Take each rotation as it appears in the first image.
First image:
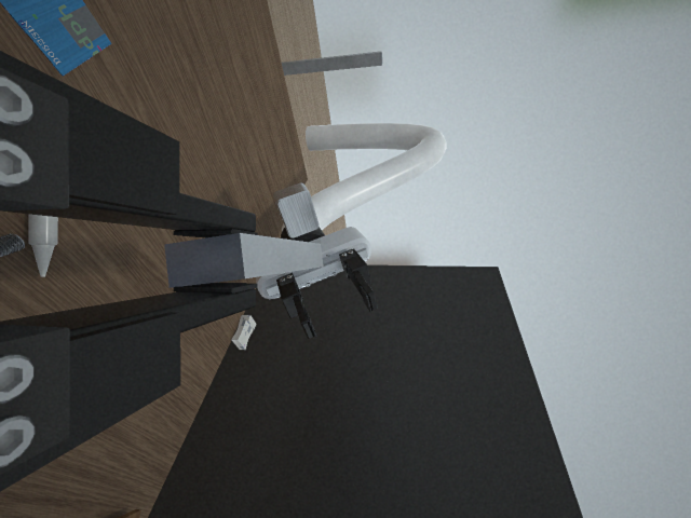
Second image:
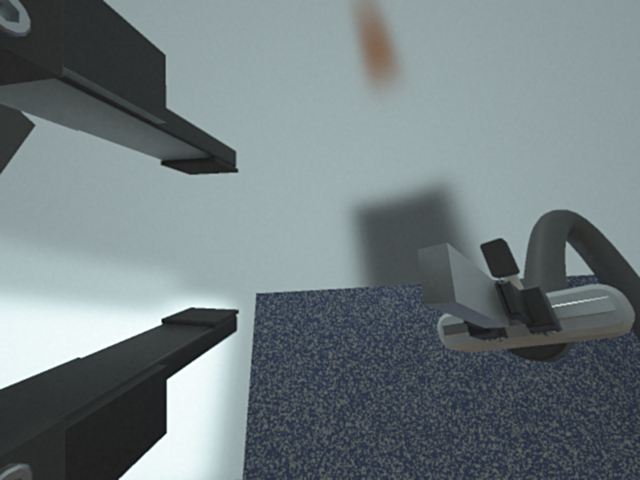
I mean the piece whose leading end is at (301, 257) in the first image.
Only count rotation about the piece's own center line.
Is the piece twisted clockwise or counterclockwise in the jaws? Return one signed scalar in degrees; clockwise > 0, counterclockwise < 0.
-6.9
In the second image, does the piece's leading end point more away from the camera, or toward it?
toward
